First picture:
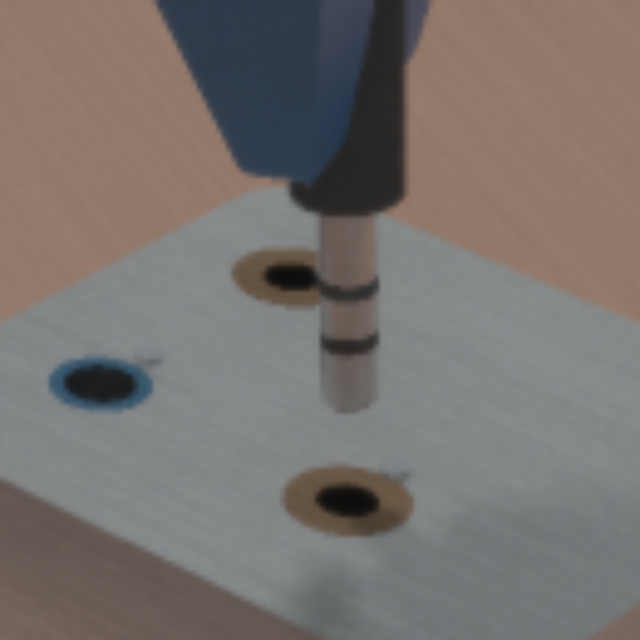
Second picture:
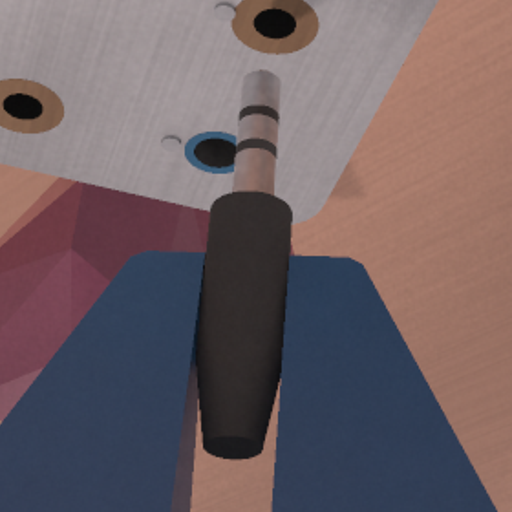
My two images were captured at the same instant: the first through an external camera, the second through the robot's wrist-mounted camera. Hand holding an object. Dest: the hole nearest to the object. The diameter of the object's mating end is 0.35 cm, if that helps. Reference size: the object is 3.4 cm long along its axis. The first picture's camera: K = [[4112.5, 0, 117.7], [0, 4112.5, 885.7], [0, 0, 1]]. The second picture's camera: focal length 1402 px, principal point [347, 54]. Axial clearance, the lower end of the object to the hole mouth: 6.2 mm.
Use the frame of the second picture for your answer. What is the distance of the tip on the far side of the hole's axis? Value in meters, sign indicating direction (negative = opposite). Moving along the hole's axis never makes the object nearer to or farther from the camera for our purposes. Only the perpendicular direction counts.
0.0008
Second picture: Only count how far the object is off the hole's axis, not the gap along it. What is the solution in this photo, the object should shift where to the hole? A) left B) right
B
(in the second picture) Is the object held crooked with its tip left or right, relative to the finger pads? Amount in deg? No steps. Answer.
0.0 degrees
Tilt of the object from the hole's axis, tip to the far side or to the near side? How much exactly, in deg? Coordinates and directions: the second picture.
near side, 5.7 degrees
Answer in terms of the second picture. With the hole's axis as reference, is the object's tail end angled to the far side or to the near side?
far side
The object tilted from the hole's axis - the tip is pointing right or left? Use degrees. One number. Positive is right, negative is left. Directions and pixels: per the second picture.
-0.4
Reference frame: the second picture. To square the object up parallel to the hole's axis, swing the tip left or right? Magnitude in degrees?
right, 0.4 degrees
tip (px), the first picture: [349, 404]
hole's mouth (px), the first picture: [347, 501]
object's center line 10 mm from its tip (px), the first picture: [348, 253]
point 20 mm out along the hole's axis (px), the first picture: [376, 207]
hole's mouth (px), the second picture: [274, 23]
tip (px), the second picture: [262, 78]
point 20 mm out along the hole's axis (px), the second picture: [260, 196]
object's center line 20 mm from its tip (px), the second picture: [246, 277]
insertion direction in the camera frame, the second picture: [0.02, -0.72, 0.69]
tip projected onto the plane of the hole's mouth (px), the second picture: [266, 28]
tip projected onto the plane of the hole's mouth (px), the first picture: [341, 492]
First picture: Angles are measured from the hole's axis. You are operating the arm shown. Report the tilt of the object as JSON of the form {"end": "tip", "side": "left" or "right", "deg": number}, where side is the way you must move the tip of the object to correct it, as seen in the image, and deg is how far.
{"end": "tip", "side": "left", "deg": 5.5}
